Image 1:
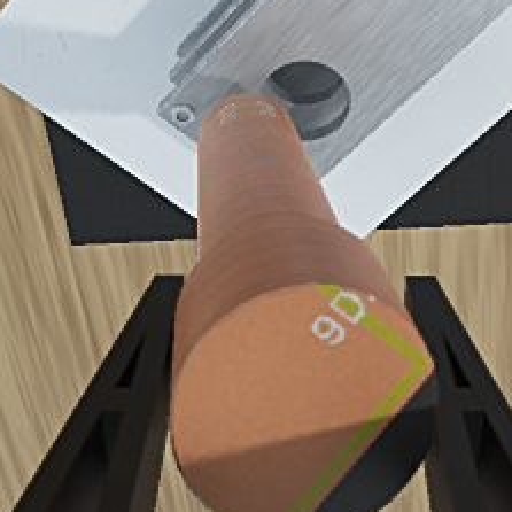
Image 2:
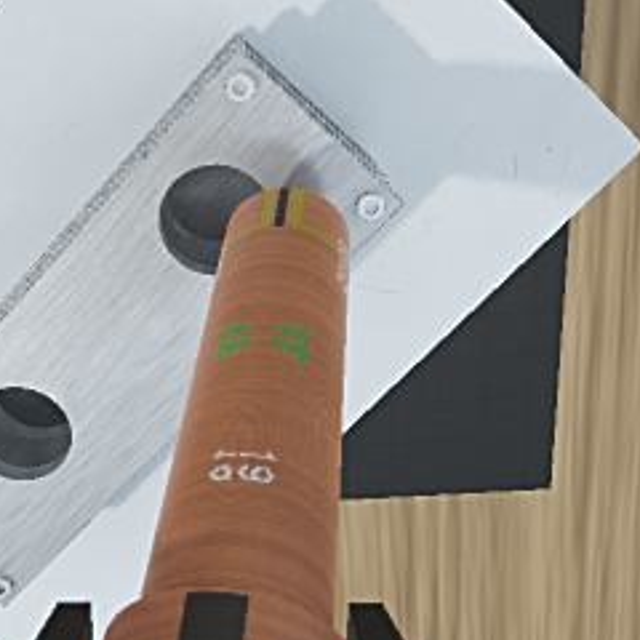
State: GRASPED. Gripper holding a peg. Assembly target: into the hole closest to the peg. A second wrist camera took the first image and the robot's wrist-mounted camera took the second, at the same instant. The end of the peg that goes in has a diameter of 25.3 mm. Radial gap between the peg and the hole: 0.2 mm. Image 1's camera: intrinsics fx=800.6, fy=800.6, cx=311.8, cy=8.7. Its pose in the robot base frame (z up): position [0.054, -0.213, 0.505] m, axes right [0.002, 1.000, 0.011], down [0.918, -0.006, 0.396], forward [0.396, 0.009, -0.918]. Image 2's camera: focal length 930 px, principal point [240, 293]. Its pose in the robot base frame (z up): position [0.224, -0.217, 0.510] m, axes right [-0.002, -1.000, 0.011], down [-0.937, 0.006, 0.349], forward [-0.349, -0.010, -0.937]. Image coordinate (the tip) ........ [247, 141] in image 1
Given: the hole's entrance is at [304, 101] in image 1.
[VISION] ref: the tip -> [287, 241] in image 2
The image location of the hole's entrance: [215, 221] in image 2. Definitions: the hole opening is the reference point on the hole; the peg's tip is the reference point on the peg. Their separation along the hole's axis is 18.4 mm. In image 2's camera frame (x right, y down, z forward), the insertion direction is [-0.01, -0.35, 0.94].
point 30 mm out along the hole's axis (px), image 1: [305, 163]
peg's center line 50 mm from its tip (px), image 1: [262, 210]
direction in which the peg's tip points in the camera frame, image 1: [-0.14, -0.11, 0.98]
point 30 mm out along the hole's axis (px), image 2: [214, 264]
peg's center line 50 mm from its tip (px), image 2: [263, 413]
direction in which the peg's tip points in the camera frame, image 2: [0.12, -0.60, 0.79]
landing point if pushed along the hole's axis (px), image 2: [283, 216]
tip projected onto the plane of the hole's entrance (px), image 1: [251, 105]
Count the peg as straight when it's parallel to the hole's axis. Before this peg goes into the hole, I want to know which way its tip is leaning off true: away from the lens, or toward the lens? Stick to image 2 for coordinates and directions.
Toward the lens
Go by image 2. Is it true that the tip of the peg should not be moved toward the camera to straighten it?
Yes
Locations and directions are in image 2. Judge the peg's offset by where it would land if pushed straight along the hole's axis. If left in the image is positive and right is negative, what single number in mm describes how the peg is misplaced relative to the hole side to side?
-14.9 mm
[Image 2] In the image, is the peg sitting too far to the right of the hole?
Yes
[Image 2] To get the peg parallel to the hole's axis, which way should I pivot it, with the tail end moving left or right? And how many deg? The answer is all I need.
right, 9 degrees
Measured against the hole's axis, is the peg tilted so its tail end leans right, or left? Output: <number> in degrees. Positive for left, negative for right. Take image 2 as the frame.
9
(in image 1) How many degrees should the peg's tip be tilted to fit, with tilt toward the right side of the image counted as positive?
6°
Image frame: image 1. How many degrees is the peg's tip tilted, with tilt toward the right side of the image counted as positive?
-6°
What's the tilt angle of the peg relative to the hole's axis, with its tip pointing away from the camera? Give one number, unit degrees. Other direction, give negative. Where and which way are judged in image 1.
17
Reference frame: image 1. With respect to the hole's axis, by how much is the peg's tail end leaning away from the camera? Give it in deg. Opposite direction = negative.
-17
